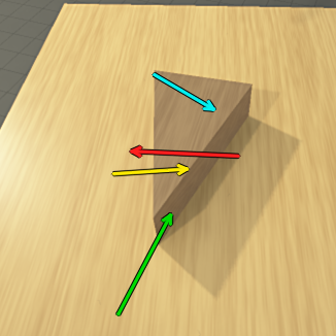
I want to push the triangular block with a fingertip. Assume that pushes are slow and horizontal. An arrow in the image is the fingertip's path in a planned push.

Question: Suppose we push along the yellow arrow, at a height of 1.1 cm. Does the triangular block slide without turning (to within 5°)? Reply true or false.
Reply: false
